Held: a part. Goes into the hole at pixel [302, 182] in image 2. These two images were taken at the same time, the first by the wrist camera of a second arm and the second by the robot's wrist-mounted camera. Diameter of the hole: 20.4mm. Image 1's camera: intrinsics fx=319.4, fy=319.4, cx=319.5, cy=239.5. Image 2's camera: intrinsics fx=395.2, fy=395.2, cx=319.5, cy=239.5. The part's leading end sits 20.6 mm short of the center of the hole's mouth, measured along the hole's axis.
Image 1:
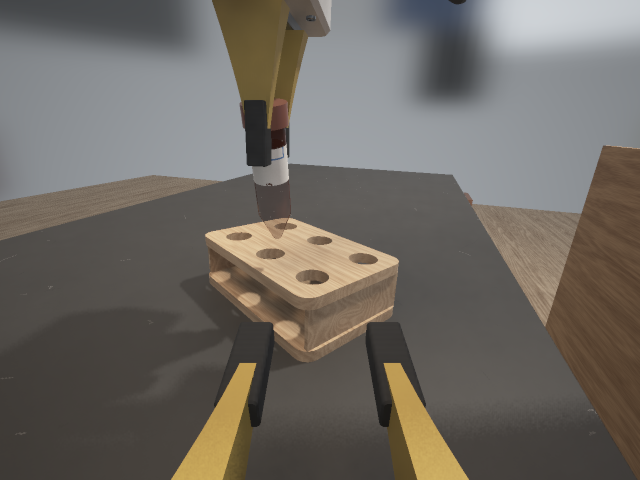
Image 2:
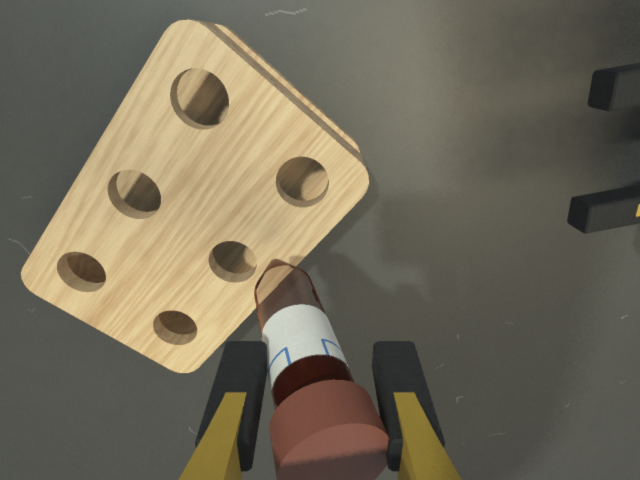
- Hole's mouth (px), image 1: (312, 276)
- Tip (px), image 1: (277, 236)
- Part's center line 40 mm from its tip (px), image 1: (271, 176)
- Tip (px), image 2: (275, 264)
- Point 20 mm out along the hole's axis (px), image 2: (299, 201)
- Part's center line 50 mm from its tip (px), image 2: (305, 362)
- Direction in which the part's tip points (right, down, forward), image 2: [-0.25, -0.44, 0.86]
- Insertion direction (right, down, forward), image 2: [0.00, -0.45, 0.89]
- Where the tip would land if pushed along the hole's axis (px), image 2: (280, 238)
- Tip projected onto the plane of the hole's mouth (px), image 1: (277, 267)
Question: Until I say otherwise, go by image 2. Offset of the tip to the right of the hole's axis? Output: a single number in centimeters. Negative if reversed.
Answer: -0.47
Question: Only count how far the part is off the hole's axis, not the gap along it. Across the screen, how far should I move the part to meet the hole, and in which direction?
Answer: 4.7 mm to the right
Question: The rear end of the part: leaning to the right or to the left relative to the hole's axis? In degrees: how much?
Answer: Right, 14°
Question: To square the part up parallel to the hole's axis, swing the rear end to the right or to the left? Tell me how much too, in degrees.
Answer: Left, 14°
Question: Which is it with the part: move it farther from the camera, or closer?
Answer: Move it closer to the camera, 25.4 mm.
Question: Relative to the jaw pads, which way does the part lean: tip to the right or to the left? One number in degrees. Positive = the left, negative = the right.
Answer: 14
